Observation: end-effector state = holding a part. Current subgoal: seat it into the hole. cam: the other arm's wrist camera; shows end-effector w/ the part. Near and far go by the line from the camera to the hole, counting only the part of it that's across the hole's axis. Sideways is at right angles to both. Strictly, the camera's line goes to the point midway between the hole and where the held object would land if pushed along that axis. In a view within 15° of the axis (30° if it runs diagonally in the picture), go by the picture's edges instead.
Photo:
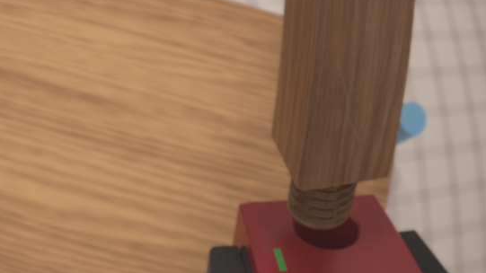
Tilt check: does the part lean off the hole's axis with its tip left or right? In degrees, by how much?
right, 1.3°
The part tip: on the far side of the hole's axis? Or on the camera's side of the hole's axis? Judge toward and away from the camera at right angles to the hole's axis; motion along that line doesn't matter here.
camera's side
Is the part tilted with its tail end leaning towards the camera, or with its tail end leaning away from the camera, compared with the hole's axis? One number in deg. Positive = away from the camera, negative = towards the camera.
-5.3
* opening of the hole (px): (326, 225)
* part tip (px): (318, 207)
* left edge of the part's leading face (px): (289, 201)
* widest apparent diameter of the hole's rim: 66 px
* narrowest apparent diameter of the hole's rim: 42 px
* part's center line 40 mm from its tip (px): (343, 50)
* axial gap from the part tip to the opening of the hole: 6.5 mm
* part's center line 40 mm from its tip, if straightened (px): (348, 44)
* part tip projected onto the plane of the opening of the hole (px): (312, 229)
